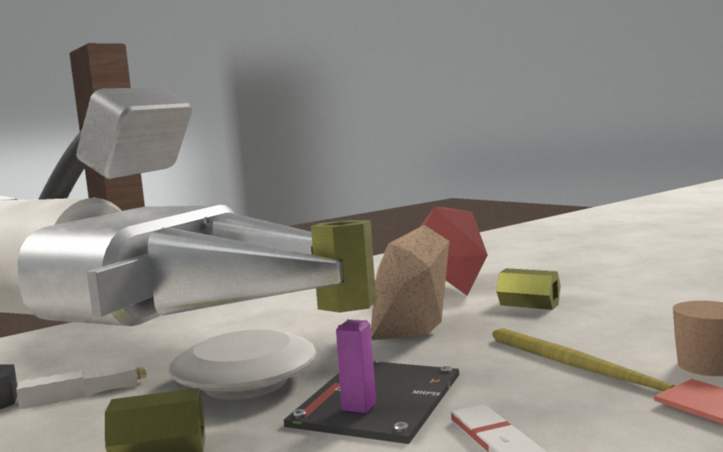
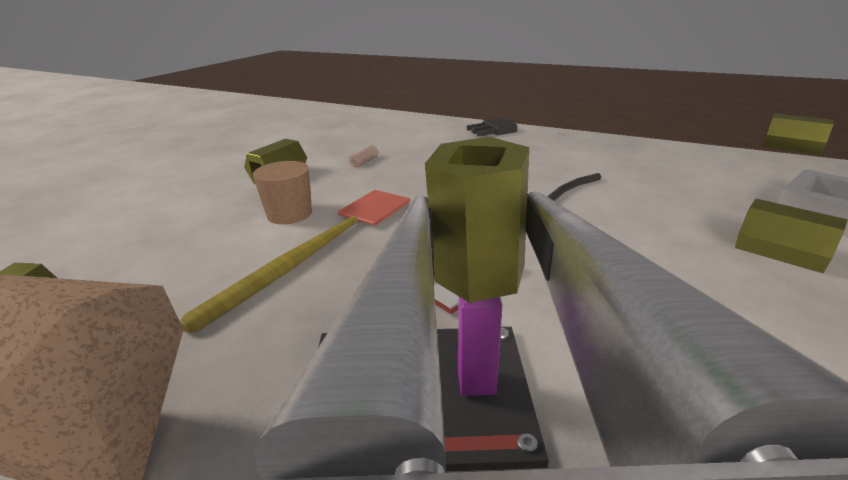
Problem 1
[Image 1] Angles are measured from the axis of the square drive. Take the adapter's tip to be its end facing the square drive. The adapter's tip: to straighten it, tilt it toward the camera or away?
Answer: Away, by 3°.

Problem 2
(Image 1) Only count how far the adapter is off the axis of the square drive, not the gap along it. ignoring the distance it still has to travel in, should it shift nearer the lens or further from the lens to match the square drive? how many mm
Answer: nearer the lens, 1.5 mm

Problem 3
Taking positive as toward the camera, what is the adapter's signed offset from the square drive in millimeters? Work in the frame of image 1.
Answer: -1.5 mm

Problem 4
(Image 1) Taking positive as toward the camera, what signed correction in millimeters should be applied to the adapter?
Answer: +1.5 mm

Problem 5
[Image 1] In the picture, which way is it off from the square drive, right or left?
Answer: left

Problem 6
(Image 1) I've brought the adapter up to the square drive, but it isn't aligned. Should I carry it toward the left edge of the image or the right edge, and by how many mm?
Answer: The right edge, 2.0 mm

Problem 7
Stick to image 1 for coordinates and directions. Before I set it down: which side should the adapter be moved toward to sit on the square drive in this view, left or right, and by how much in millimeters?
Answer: Right, 2.0 millimeters
